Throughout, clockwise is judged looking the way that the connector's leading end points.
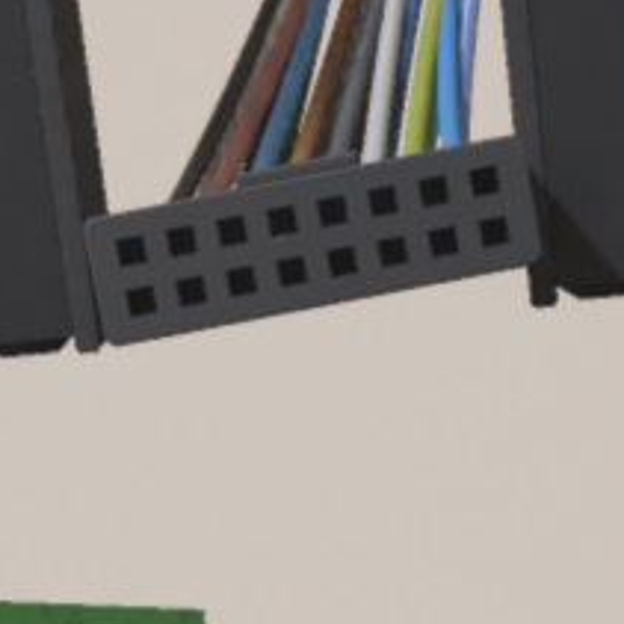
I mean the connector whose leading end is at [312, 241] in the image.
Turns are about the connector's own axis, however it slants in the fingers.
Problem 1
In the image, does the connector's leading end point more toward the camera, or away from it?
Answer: Toward

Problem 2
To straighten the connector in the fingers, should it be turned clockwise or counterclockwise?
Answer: Counterclockwise
